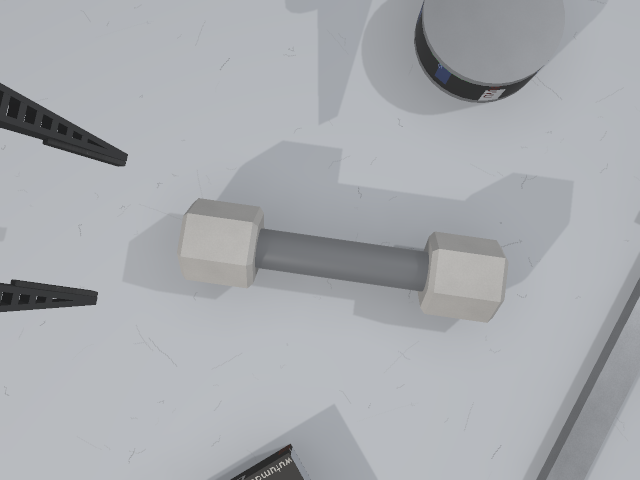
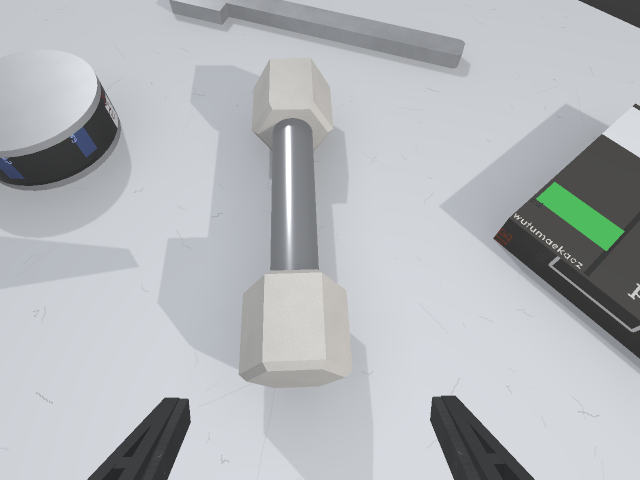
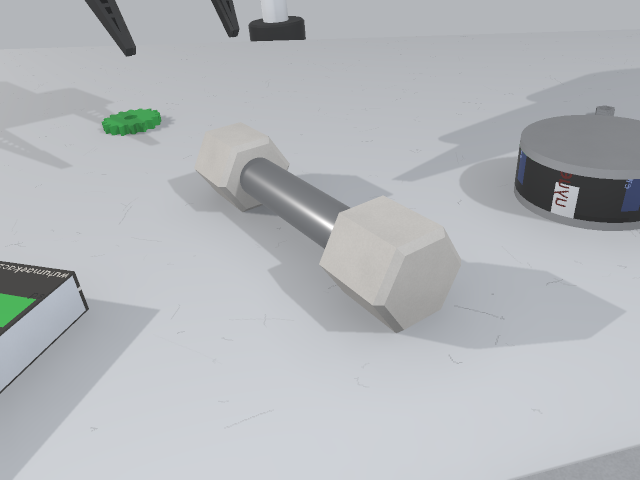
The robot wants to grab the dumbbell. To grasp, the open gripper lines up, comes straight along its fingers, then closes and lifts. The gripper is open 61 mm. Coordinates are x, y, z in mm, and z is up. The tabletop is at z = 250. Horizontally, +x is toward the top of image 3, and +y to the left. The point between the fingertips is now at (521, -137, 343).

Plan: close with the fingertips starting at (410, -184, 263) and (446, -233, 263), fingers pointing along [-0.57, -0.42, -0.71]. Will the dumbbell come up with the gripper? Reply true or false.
true
